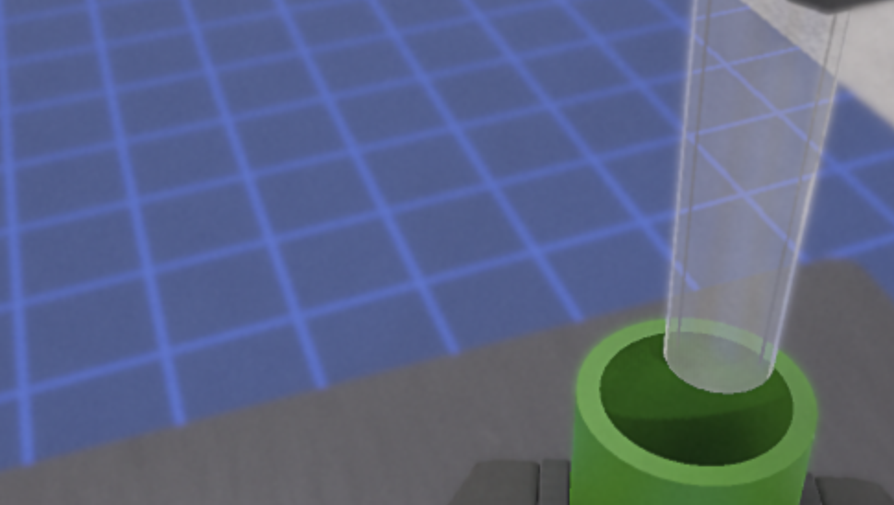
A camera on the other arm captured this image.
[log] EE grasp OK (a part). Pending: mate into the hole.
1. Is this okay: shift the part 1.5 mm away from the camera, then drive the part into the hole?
No. That move goes the wrong way. Shift the part 1.5 mm towards the camera. Then slide it straight in.
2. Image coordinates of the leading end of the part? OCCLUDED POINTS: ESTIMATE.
(718, 355)
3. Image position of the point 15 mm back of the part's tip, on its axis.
(746, 170)
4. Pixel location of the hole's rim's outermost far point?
(705, 333)
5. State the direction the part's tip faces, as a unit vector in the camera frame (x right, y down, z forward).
[-0.02, 0.83, 0.56]
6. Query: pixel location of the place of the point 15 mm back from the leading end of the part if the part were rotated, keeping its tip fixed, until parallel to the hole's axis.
(746, 170)
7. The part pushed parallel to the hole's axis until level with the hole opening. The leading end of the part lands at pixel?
(714, 382)
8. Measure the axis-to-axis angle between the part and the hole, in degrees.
0
